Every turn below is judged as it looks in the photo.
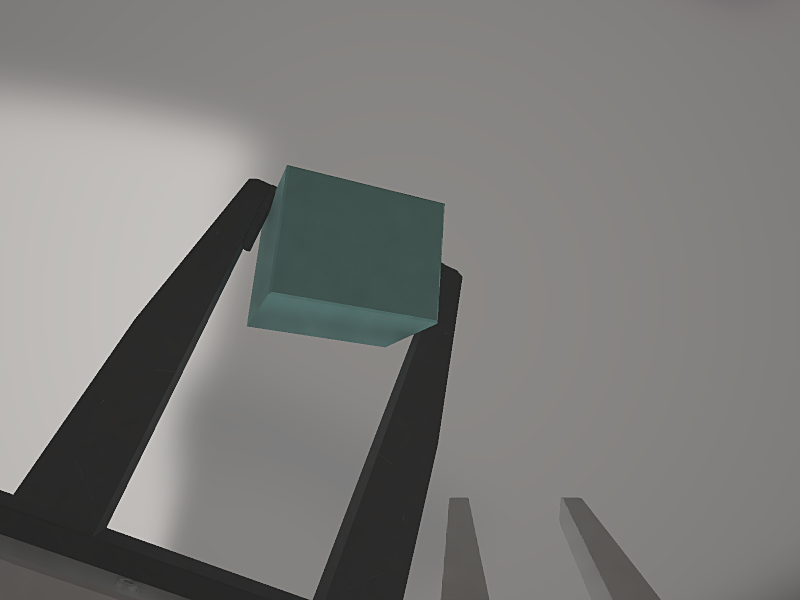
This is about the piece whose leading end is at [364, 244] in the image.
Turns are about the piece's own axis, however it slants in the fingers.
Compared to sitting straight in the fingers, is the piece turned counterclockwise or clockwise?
Counterclockwise
